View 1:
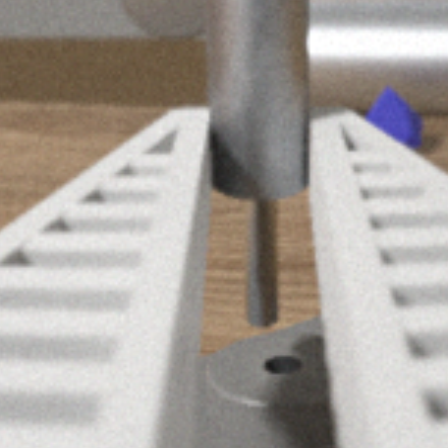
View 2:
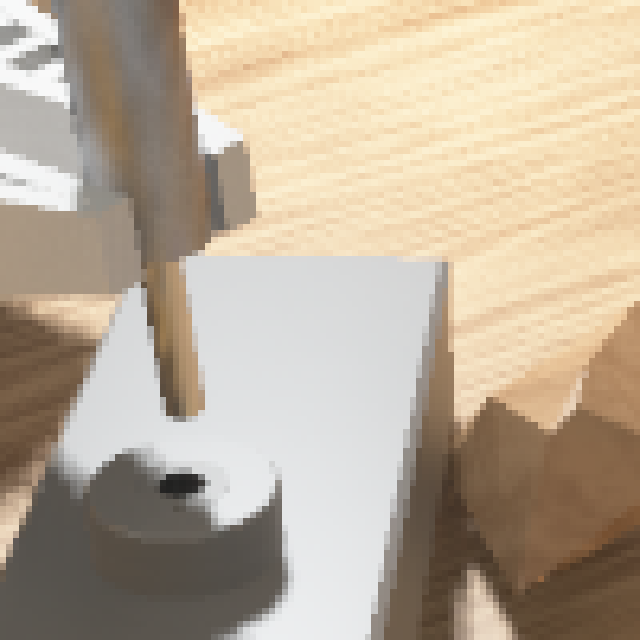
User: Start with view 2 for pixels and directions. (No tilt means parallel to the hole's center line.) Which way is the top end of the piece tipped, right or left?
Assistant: It's tipped left.
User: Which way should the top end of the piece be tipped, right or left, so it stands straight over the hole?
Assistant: It should be tipped right.
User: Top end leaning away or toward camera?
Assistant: away
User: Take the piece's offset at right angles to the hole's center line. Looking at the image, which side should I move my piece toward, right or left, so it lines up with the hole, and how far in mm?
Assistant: Left, 1 mm
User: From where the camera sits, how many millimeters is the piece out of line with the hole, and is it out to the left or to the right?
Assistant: 1 mm, to the right
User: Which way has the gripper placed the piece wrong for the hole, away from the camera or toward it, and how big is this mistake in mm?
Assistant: Away from the camera, 2 mm.
